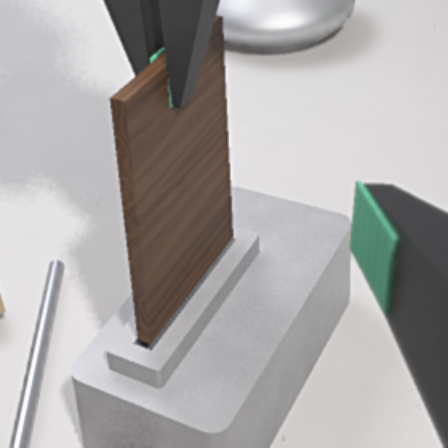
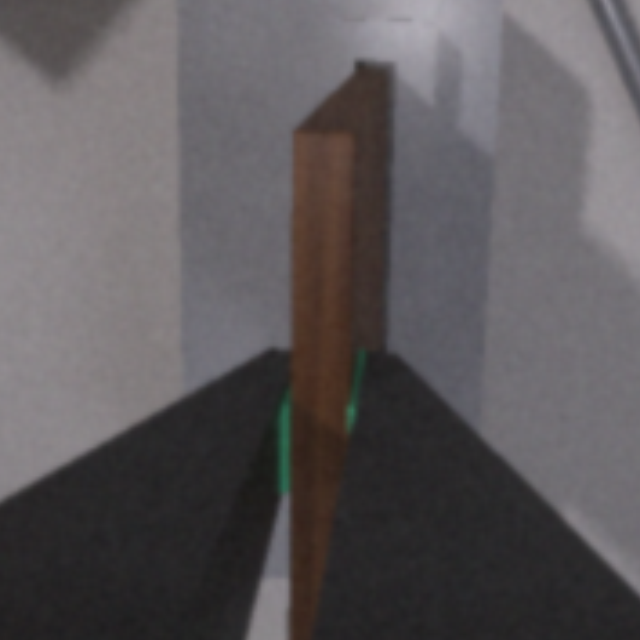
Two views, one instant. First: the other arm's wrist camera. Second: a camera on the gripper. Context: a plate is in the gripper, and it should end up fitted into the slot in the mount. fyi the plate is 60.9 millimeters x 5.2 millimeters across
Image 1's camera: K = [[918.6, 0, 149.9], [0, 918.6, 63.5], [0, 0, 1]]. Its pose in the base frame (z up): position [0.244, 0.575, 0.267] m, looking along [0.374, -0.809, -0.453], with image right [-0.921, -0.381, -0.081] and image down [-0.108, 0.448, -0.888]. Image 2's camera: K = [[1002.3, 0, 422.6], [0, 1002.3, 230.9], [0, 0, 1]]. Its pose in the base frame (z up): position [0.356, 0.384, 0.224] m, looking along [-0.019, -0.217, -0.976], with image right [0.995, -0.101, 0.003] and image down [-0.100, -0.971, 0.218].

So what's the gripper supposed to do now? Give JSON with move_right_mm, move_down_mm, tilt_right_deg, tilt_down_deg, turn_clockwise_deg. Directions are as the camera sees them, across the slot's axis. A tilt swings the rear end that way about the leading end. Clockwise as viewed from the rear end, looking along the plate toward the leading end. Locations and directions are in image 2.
{"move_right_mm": 0.3, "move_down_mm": -0.2, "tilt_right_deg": 0, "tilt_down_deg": 0, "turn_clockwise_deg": 0}

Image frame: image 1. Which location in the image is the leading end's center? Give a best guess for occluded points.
(188, 284)

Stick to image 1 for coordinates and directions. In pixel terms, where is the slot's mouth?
(188, 287)

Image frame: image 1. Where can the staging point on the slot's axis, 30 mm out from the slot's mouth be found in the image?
(182, 218)

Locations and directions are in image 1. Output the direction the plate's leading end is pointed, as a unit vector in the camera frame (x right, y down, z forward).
[0.08, 0.89, 0.45]

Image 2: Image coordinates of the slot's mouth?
(370, 239)

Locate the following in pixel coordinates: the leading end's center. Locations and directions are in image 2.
(369, 242)

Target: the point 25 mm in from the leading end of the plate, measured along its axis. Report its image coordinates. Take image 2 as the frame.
(361, 280)

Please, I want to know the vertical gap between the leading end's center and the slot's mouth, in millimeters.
1.3

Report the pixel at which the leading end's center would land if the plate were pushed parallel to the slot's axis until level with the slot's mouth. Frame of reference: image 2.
(369, 240)

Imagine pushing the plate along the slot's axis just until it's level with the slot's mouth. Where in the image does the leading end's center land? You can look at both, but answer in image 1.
(189, 287)

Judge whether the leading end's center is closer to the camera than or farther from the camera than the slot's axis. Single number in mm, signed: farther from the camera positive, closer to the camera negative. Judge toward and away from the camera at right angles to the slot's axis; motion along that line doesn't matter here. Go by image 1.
0.0
